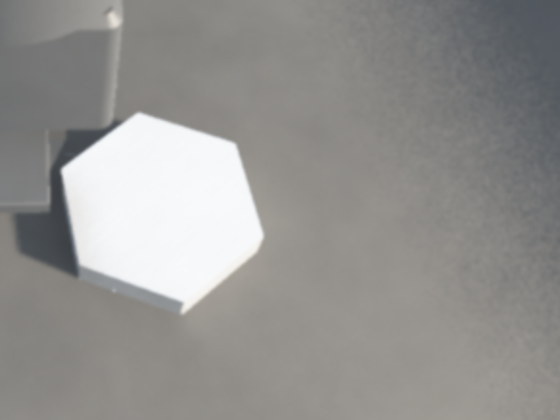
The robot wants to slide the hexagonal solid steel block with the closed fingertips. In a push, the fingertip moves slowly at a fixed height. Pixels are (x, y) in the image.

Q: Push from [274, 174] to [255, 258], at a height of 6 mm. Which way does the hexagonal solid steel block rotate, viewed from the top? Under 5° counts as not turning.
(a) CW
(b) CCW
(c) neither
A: a
